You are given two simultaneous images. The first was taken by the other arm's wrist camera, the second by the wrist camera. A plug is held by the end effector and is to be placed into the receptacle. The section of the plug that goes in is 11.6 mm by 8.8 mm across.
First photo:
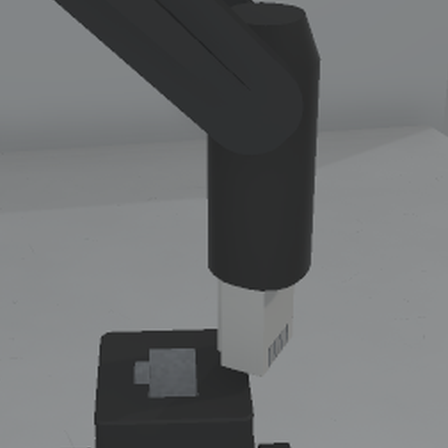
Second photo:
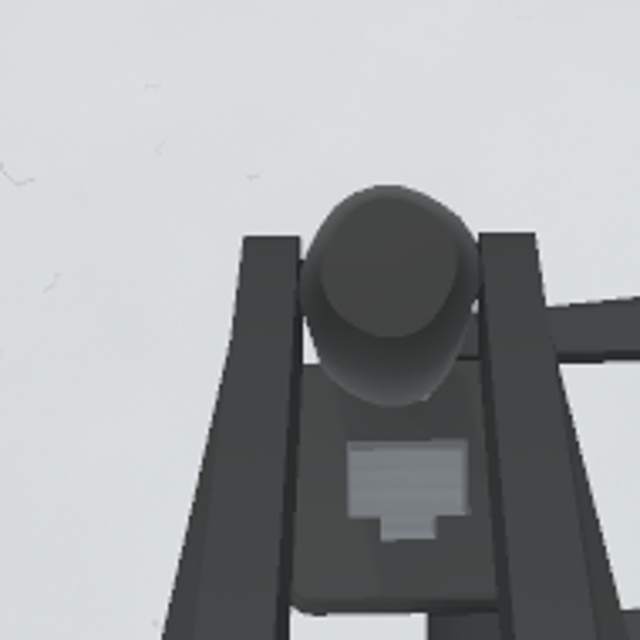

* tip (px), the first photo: (257,352)
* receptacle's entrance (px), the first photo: (172,371)
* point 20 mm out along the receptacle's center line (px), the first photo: (169,257)
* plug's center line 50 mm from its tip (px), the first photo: (263,32)
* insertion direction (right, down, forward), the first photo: [0.03, 0.88, 0.47]
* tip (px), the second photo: (390,343)
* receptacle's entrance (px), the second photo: (407,478)
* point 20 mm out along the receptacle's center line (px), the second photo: (409,467)
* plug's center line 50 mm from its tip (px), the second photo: (389,271)
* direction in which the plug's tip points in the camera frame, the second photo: [-0.01, 0.36, 0.93]
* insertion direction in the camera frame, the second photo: [-0.01, 0.36, 0.93]
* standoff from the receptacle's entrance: 2 mm
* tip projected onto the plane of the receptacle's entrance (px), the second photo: (390,345)
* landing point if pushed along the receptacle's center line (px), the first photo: (257,363)
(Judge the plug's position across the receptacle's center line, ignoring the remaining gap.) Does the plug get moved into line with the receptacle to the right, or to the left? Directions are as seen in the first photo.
left
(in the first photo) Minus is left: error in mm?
13 mm
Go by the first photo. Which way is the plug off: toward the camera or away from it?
Away from the camera, 2 mm.
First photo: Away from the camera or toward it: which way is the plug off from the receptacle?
away
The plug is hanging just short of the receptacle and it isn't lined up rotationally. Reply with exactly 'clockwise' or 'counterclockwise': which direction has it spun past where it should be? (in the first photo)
clockwise
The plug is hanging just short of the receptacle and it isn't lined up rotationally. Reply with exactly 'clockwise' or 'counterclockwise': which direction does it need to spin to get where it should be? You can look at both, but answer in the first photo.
counterclockwise
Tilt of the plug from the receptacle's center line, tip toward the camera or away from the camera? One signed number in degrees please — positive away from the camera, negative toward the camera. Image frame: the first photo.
0
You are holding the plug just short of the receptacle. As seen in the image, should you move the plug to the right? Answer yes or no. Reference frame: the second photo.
Yes
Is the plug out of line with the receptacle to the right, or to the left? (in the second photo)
left
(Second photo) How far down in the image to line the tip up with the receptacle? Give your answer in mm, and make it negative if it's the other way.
13
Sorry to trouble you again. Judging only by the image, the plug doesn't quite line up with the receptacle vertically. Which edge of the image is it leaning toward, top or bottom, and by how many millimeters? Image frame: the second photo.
Top, 13 mm
